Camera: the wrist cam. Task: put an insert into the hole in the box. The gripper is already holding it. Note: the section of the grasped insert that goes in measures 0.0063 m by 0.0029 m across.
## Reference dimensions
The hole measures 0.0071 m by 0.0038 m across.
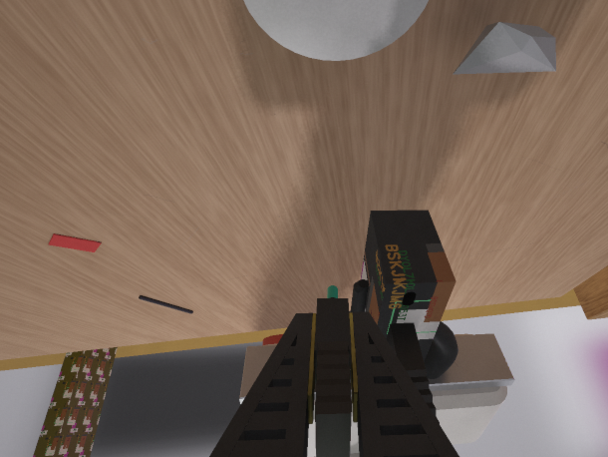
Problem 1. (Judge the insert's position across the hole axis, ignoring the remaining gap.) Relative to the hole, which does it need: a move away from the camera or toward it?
away

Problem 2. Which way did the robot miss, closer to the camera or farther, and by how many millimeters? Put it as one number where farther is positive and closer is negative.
-12.4 mm

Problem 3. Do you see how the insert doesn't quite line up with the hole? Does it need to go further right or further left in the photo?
It needs to go further right.

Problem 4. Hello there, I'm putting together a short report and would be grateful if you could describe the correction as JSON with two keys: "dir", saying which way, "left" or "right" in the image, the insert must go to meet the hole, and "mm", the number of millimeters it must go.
{"dir": "right", "mm": 21.6}

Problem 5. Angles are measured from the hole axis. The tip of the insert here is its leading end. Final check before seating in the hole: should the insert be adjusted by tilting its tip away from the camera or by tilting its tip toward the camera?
It should be adjusted by tilting its tip 16° toward the camera.
